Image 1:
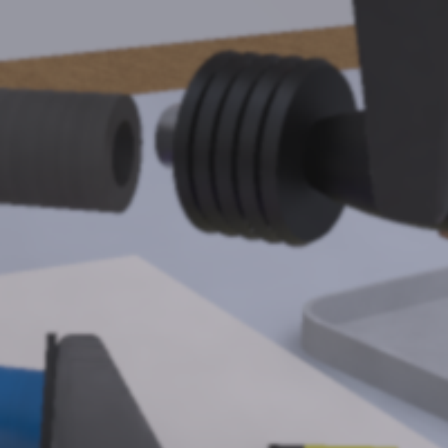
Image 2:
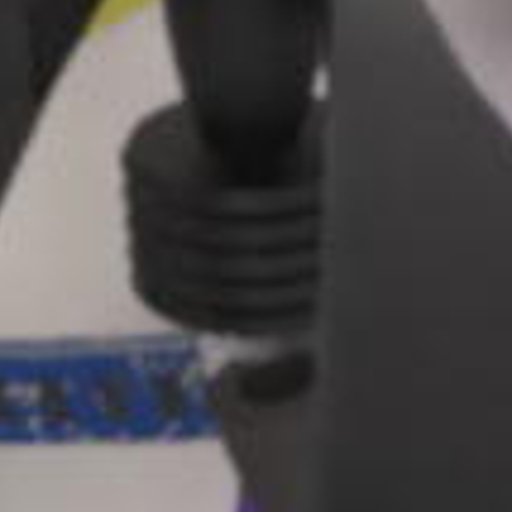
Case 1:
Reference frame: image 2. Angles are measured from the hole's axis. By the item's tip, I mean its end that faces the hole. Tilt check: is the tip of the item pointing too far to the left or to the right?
left
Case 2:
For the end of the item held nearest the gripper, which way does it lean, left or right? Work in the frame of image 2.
right
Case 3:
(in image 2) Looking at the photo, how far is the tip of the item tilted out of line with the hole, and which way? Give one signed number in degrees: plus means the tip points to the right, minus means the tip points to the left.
-15°
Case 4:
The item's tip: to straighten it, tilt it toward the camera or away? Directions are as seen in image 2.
Toward, by 5°.
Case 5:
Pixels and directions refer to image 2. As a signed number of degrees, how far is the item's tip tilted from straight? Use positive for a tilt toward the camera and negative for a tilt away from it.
-5°
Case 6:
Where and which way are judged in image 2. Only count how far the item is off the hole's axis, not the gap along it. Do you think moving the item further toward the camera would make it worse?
Yes
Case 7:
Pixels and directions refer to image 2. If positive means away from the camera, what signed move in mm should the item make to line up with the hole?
+3.4 mm
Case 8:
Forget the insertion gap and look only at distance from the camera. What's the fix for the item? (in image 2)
Move it away from the camera.
